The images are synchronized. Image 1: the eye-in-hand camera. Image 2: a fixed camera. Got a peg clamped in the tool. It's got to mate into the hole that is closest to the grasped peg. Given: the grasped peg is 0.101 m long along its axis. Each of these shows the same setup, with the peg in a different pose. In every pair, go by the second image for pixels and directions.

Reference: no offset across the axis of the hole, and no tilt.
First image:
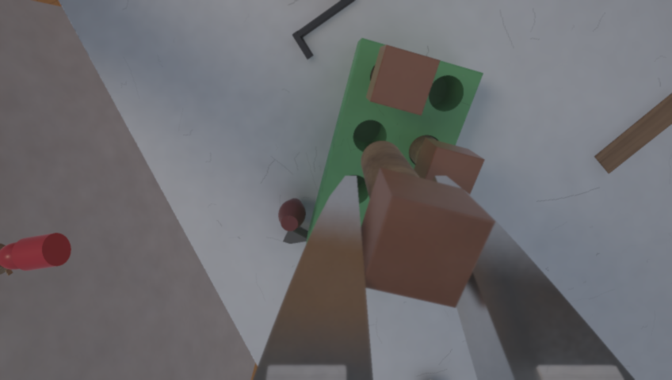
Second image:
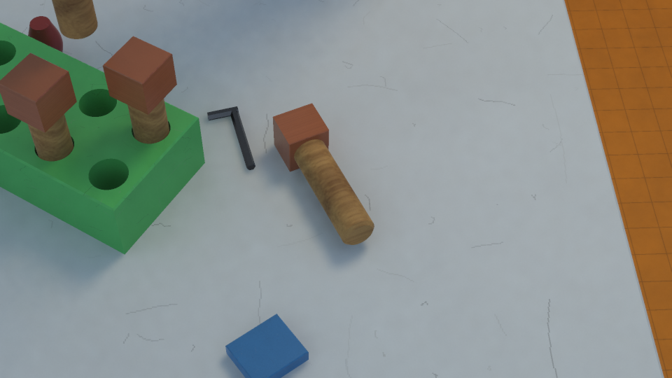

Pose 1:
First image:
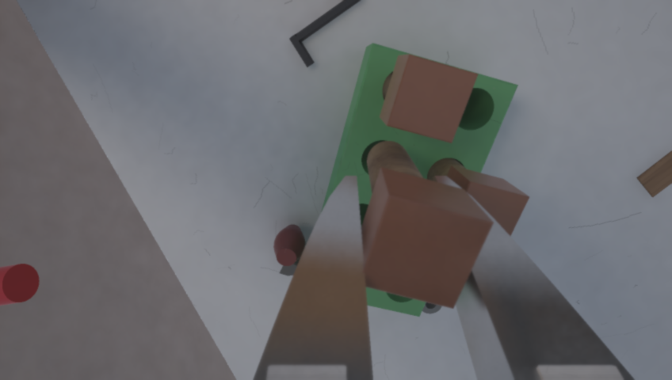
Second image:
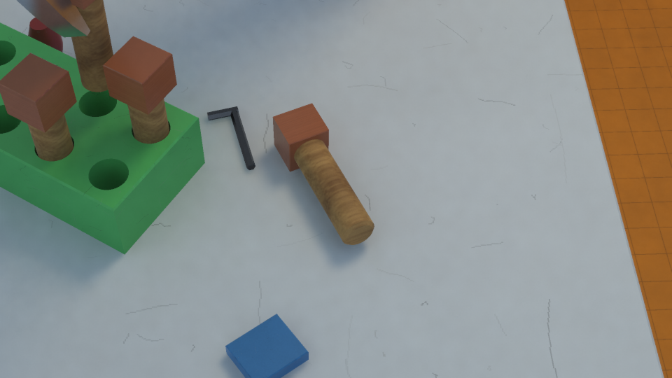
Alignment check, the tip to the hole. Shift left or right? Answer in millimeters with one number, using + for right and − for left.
-4.4
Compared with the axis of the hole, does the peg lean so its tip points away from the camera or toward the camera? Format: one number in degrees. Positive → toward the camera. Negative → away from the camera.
2
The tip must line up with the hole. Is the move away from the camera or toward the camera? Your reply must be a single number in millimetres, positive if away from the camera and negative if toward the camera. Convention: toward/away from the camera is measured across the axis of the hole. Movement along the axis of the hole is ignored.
3.4
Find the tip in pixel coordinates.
[100, 81]
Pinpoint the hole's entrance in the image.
[97, 102]
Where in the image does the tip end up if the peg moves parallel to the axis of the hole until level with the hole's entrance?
[105, 105]
